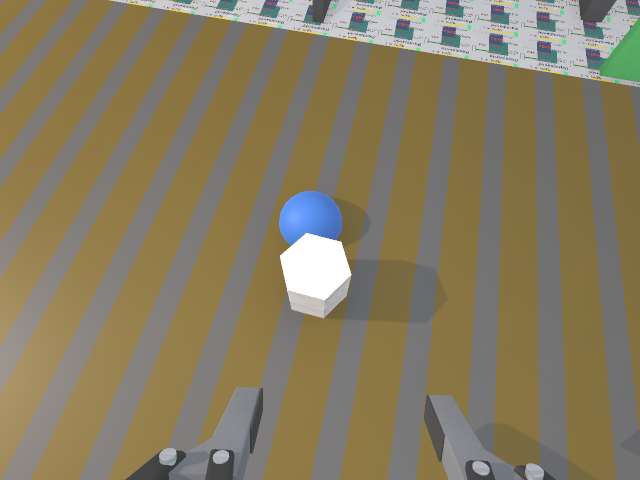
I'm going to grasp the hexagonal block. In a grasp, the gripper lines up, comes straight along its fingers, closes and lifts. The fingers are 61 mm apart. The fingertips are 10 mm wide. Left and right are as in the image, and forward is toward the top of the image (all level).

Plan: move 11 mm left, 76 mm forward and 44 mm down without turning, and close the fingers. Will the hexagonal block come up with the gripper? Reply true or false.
true

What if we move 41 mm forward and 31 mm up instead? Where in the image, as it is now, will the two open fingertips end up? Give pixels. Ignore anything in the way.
[259, 266] and [433, 273]

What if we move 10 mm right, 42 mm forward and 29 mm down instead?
[296, 310] and [420, 315]

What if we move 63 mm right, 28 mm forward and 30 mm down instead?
[405, 340] and [533, 345]

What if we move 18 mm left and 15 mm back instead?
[211, 444] and [380, 451]

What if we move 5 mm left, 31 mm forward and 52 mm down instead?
[269, 343] and [384, 348]

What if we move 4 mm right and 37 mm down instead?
[280, 405] and [412, 410]

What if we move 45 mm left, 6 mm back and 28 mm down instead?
[166, 419] and [307, 425]
